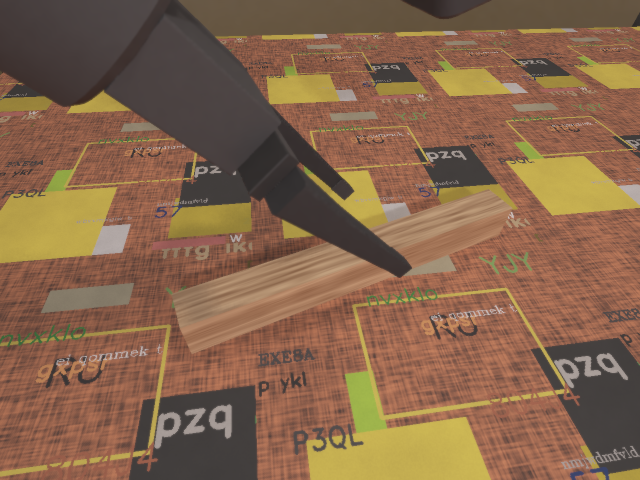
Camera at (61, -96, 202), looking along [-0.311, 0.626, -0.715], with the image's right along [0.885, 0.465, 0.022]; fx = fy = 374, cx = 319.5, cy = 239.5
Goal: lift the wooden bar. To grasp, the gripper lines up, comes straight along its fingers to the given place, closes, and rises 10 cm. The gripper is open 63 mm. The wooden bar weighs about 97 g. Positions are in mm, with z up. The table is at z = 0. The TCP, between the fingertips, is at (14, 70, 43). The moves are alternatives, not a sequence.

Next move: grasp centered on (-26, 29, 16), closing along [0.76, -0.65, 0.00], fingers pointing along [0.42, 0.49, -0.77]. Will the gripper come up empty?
No

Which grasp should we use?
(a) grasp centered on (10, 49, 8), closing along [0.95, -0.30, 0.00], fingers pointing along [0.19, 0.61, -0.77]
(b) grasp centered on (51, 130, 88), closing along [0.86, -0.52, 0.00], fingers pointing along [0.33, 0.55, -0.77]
(a)

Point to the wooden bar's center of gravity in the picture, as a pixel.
(360, 260)
